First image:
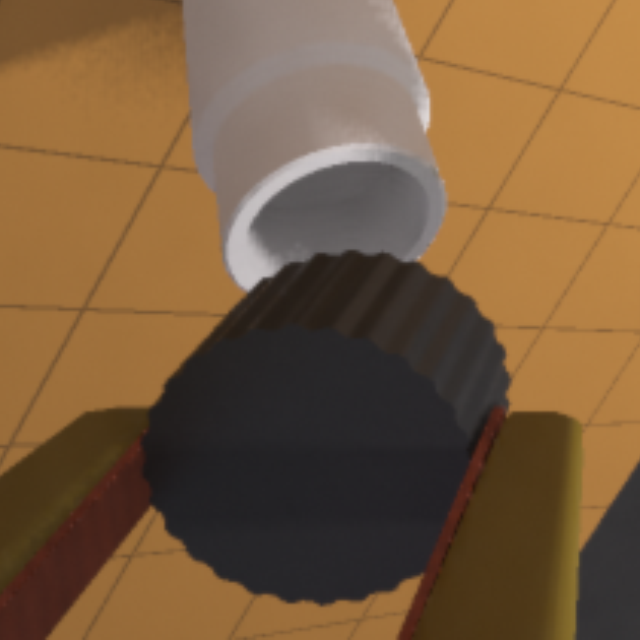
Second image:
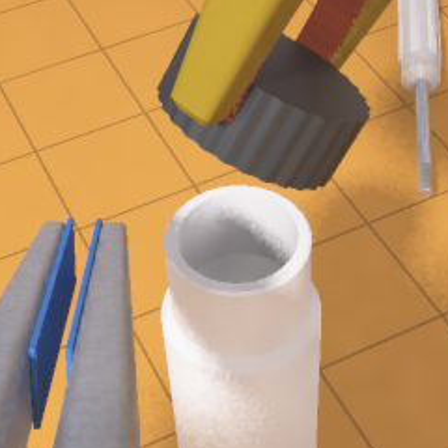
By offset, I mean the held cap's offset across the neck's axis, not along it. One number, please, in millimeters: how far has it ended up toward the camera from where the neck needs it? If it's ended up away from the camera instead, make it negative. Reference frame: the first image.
+1.5 mm
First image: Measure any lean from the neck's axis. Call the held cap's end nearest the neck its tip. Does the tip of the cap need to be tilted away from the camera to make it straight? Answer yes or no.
no
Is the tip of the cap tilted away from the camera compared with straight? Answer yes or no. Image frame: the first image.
yes
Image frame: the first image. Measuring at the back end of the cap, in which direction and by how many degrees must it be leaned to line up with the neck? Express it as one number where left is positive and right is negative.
-29°
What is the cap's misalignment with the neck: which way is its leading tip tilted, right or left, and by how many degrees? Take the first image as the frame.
Right, 29 degrees
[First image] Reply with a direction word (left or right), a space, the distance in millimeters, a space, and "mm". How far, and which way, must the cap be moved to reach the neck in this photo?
right 0.9 mm
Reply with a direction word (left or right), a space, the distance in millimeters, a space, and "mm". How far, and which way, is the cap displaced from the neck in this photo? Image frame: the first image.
left 0.9 mm
